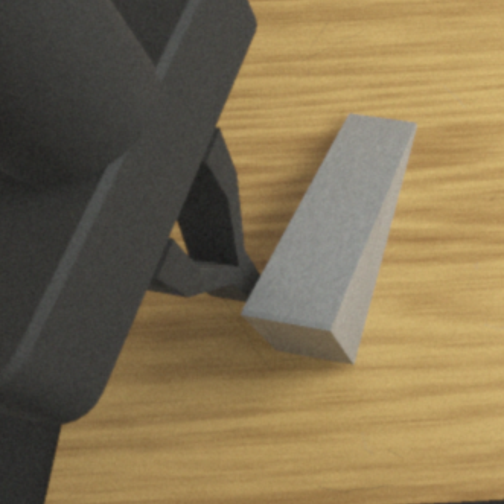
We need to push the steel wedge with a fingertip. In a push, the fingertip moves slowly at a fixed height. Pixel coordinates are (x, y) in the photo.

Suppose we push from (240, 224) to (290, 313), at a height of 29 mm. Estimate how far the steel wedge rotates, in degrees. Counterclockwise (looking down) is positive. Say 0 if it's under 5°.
19
